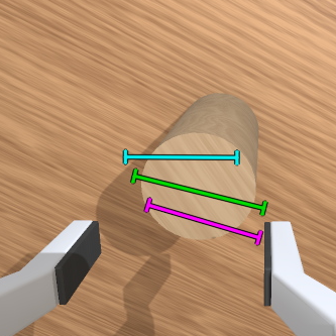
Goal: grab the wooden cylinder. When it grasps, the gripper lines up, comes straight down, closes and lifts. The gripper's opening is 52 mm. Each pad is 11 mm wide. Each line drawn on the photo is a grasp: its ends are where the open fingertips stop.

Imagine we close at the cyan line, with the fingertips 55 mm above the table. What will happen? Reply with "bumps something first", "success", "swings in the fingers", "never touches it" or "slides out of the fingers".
bumps something first
